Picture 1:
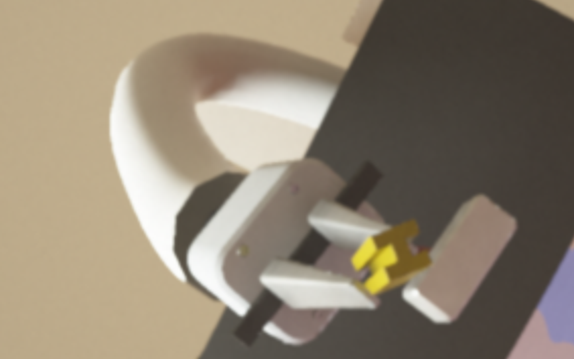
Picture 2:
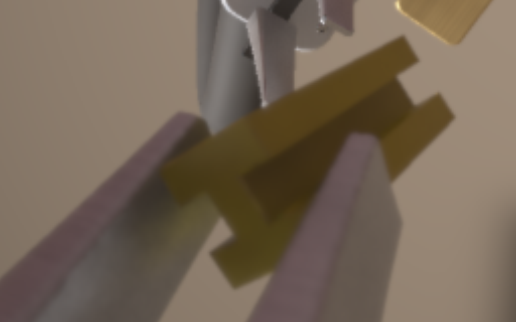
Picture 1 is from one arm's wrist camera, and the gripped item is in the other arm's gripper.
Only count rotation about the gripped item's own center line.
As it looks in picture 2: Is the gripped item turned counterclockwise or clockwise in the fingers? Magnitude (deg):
counterclockwise, 31 degrees
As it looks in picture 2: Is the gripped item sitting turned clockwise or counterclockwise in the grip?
counterclockwise
